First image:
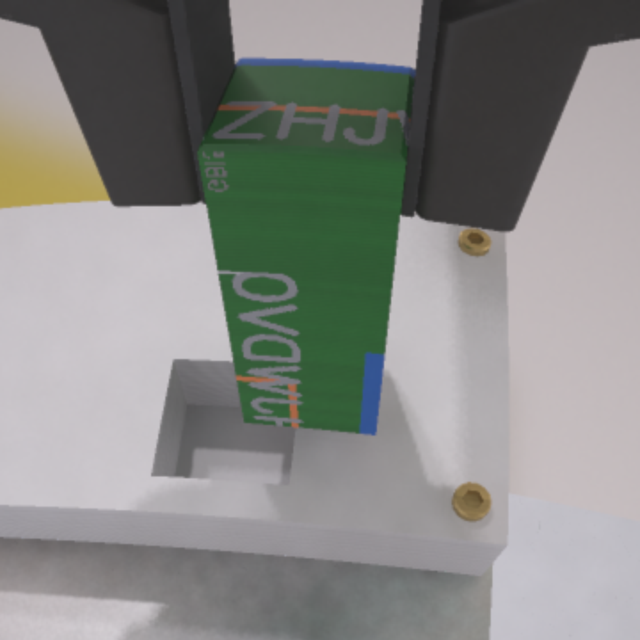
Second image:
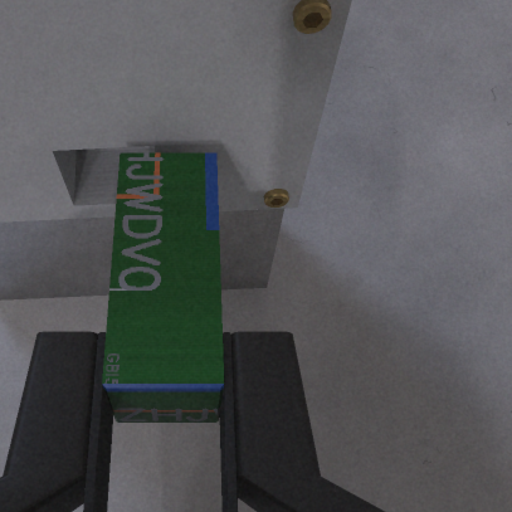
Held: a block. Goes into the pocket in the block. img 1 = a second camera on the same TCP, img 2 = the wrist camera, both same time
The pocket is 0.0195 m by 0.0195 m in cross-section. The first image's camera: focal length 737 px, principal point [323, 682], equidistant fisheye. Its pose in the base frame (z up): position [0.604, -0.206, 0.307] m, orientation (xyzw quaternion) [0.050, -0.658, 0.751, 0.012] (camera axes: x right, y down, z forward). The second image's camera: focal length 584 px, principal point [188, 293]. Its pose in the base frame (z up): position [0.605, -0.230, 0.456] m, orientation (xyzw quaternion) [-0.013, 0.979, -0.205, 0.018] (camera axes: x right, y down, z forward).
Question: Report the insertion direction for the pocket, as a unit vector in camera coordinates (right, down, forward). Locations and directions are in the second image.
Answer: [-0.04, -0.91, 0.40]
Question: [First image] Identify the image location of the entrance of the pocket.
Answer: [228, 418]
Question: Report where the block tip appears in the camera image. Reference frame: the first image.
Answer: [318, 378]
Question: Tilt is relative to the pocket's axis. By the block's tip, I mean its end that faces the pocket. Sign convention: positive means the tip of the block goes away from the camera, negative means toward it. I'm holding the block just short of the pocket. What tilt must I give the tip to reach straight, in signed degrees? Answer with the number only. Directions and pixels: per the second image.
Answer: -6
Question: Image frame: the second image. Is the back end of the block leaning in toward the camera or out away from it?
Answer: toward
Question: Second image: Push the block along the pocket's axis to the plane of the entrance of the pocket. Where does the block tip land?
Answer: [169, 161]
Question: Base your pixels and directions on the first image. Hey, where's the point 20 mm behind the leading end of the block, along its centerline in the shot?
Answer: [316, 279]
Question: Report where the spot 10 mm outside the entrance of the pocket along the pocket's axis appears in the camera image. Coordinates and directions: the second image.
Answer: [110, 220]
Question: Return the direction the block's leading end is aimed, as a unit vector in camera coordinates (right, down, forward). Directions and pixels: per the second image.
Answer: [0.00, -0.87, 0.49]
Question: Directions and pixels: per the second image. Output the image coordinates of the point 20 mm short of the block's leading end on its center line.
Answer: [168, 269]
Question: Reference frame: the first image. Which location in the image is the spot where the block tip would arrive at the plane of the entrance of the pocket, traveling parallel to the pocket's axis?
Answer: [317, 396]
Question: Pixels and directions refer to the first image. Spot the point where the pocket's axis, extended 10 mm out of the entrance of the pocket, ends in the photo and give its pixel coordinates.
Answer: [221, 383]
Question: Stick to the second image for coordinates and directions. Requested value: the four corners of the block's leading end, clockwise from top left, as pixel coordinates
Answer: [123, 152], [213, 152], [210, 208], [130, 208]
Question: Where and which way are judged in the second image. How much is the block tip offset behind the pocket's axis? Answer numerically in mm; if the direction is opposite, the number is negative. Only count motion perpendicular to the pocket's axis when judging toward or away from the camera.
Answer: -6.0
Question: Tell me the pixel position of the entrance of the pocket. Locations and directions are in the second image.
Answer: [110, 178]
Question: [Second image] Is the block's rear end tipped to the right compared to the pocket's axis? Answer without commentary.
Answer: no
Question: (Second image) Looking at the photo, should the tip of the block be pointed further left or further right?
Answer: It should be pointed further left.
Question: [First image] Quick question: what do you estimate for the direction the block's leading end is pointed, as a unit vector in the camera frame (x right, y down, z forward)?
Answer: [0.00, 0.23, 0.97]
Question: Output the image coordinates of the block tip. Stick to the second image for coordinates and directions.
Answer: [169, 182]
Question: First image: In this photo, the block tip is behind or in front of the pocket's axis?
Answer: behind
